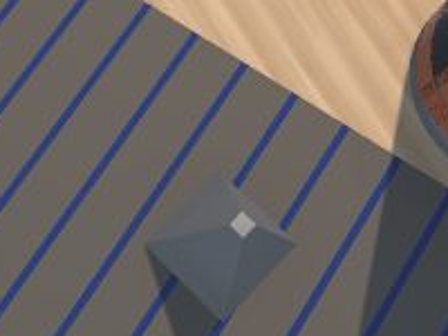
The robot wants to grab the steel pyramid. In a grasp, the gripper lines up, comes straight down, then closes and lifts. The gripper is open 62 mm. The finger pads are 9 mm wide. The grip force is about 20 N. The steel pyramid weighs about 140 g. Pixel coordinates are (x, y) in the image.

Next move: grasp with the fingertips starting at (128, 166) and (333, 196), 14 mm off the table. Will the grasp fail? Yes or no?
Yes
